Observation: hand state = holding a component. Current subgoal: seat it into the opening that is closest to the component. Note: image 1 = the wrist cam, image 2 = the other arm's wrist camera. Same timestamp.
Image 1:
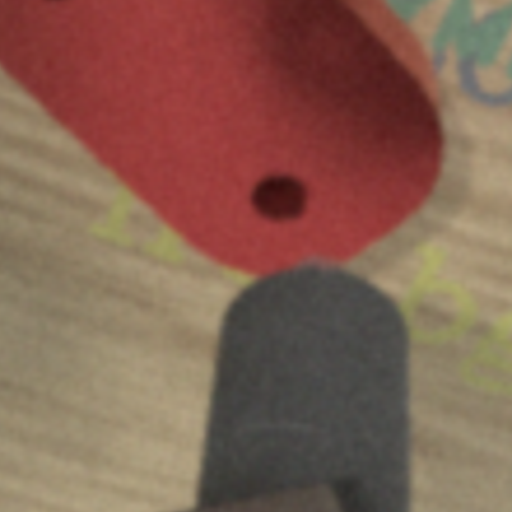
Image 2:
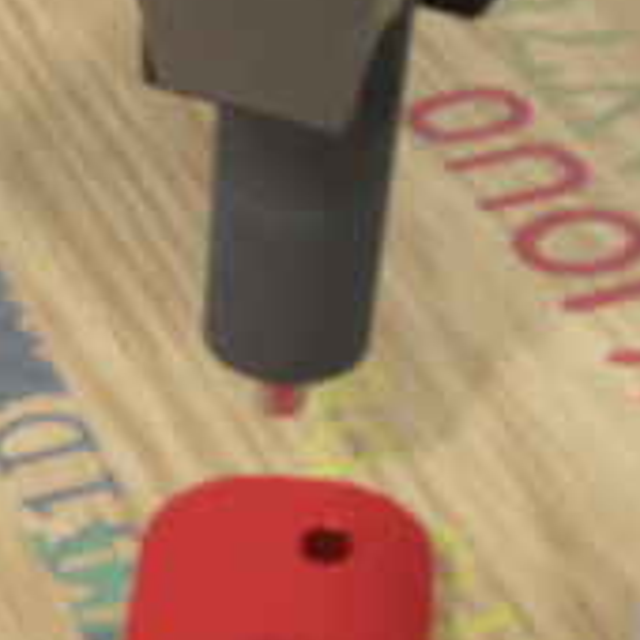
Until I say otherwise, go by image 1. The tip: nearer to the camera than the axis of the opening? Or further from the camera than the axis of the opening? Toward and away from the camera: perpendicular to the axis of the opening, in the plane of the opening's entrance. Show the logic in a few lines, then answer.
Image 1: tip at x=317, y=279, opening at x=279, y=198
Image 2: tip at x=279, y=401, opening at x=326, y=544
Let g be the gap along the axis, d the offset away from image 1's camera, and s the offset to the right in image 1
s ≈ 3.8 mm
In image 1 it looks 6.5 mm out along the axis: 0.56 g + 0.83 d - 0.02 s = 6.5
In image 2 it looks -5.3 mm across the axis (right is positive): 0.7 d - 0.72 s = -5.3
Solving: g = 17.2 mm, d = -3.7 mm
Final answer: Nearer
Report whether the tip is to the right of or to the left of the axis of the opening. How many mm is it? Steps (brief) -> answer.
Tip at x=317, y=279, opening at x=279, y=198
Gap along the axis ≈ 17.2 mm
Pushed straight in, it lands at x=321, y=167
Its miss has a component of 39.8 px to the right
Scale that way ≈ 10.6 px/mm
Offset = 39.8 / 10.6 = 3.8 mm
Final answer: 3.8 mm right
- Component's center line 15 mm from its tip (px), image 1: x=310, y=405
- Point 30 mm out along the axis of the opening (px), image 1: x=264, y=413
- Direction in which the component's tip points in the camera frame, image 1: [0.03, -0.50, 0.87]
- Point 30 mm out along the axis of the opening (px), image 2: x=346, y=287
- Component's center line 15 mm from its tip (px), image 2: x=292, y=262
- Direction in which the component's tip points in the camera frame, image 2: [-0.02, 0.67, 0.74]
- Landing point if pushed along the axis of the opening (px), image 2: x=272, y=541
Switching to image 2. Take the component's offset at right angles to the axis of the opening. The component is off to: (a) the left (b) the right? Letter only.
a
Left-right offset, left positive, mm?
5.3 mm
